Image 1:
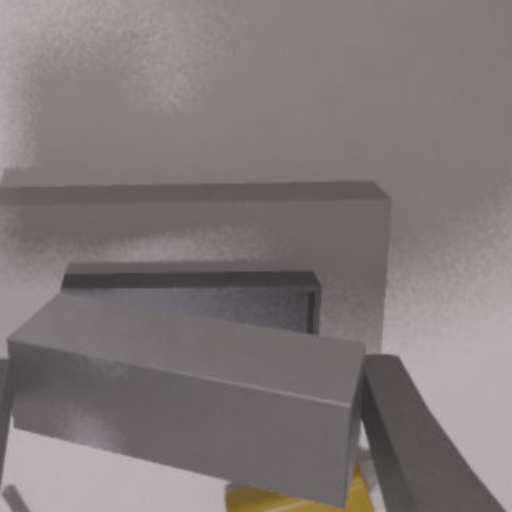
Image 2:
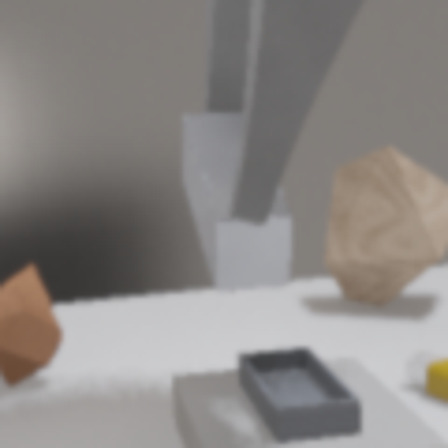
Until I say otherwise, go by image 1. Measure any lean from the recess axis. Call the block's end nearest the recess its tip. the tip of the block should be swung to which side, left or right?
left
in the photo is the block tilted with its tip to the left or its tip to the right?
right
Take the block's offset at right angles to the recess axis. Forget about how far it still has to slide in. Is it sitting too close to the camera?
Yes
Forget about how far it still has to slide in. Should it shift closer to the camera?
No
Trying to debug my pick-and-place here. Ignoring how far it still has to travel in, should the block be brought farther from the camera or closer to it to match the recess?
Farther
